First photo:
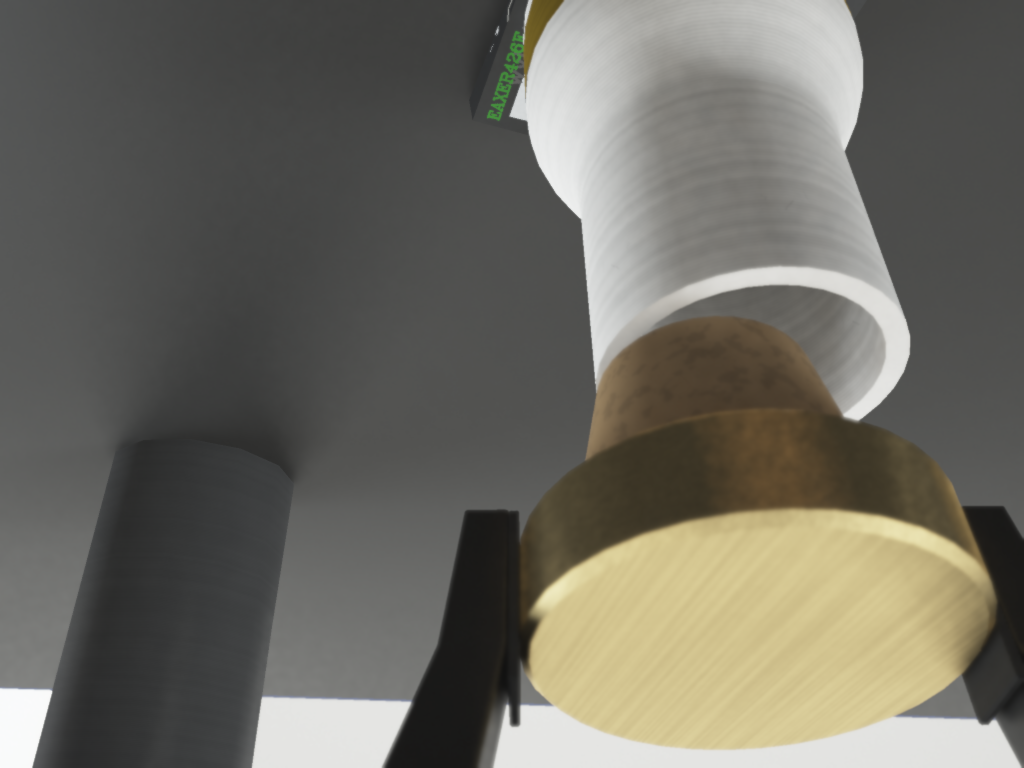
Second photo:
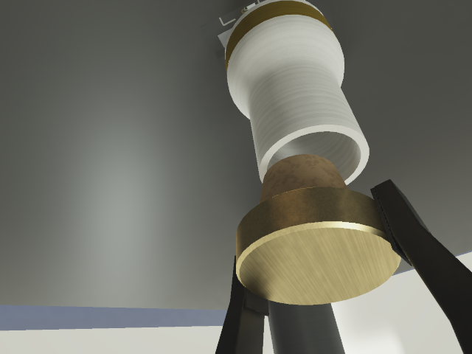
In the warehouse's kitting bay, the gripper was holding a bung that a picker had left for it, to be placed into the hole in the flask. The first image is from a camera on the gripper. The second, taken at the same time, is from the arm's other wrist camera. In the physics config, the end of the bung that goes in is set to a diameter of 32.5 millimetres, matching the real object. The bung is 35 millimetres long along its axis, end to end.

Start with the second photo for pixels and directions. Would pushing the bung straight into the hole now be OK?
Not yet. Tilt the bung's back end 3° to the right and 5° away from the viewer, pivoting on its leading end. Shift the bung 5.8 mm to the right and 2.3 mm toward the viewer. Then push it straight in.
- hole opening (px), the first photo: (749, 376)
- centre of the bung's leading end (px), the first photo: (703, 395)
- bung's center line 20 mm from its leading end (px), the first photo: (728, 530)
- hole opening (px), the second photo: (313, 166)
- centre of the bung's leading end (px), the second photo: (300, 181)
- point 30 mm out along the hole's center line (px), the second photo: (337, 242)
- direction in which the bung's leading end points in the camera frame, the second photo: [0.00, -0.72, 0.70]
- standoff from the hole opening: 3.2 mm
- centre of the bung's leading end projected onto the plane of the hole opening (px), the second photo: (298, 175)
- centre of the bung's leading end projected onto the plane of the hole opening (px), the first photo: (699, 375)
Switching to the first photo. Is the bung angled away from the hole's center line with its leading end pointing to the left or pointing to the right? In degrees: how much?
1° left
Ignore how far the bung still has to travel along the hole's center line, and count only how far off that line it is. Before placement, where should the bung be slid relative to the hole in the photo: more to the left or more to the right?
It should be slid more to the right.
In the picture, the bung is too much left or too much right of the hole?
Too much left
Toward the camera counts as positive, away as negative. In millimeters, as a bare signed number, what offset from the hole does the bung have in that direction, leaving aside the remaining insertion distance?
2.0
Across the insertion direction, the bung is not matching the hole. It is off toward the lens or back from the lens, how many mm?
Toward the lens, 2.0 mm.
